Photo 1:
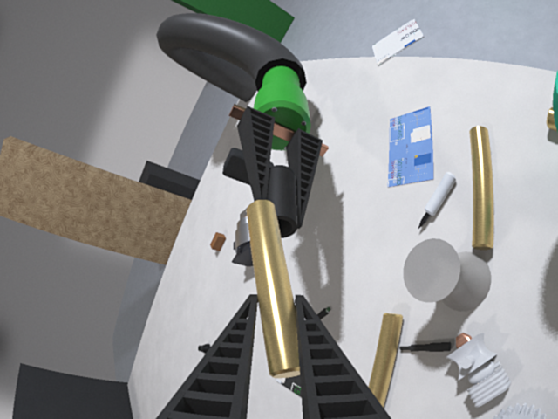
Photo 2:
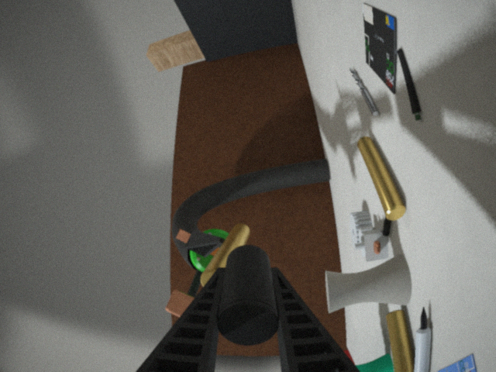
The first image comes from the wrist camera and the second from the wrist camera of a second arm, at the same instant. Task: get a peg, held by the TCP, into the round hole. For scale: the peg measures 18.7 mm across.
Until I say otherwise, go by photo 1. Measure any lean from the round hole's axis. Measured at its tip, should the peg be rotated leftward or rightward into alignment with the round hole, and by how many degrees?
Rightward, 10°
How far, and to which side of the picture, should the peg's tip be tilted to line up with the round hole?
10° to the right
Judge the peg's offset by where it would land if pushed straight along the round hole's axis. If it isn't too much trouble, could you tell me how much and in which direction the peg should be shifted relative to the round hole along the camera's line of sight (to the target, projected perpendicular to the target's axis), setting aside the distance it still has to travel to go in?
26.3 mm away from the camera
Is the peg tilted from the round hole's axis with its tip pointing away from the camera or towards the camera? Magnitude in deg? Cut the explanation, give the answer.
0°
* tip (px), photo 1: (260, 208)
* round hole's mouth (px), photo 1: (279, 227)
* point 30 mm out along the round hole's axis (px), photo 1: (278, 262)
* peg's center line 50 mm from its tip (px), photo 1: (271, 274)
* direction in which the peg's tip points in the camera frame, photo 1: [-0.16, -0.74, 0.65]
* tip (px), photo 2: (213, 282)
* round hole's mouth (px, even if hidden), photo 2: (248, 264)
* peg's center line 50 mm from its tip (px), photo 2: (229, 253)
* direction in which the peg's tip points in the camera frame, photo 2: [-0.15, 0.16, -0.97]
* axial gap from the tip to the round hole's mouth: 5.2 mm
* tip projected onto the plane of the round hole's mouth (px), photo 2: (212, 287)
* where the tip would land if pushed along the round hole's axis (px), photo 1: (260, 202)
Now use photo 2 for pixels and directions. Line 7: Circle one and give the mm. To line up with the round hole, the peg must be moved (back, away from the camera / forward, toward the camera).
Forward, toward the camera, 20.8 mm
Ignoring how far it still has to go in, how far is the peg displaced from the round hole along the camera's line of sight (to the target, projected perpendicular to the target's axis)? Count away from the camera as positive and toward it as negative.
+20.8 mm
